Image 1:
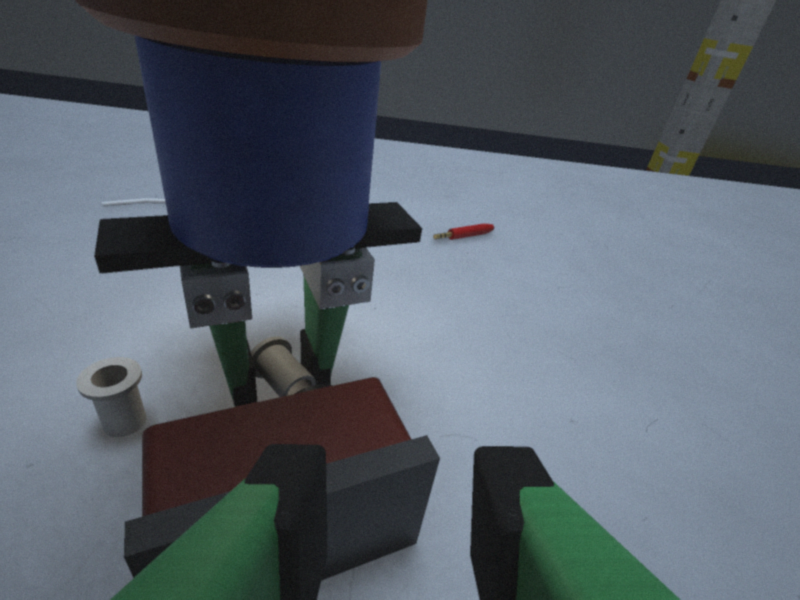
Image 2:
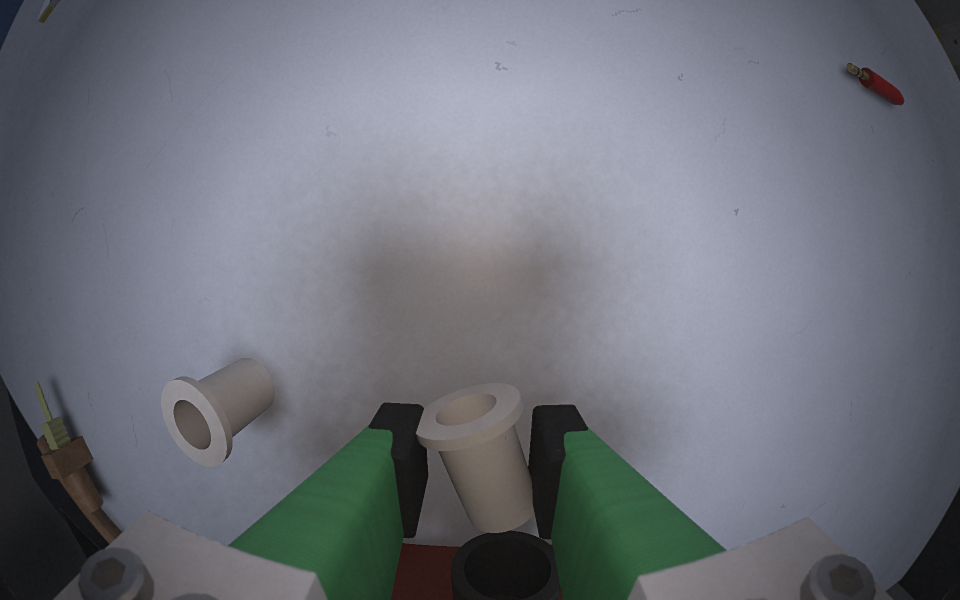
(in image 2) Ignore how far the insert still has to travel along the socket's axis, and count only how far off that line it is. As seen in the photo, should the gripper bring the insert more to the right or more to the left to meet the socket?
It should bring it more to the right.
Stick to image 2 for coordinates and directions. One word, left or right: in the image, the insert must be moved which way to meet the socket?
right
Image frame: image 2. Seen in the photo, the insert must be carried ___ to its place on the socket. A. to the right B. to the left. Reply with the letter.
A
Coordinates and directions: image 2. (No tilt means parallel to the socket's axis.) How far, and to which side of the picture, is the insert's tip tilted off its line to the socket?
18° to the right
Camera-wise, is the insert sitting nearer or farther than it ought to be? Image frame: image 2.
farther
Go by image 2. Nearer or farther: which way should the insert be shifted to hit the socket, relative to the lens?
Nearer
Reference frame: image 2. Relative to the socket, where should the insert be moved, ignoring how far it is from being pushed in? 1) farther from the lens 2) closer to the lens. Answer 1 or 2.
2
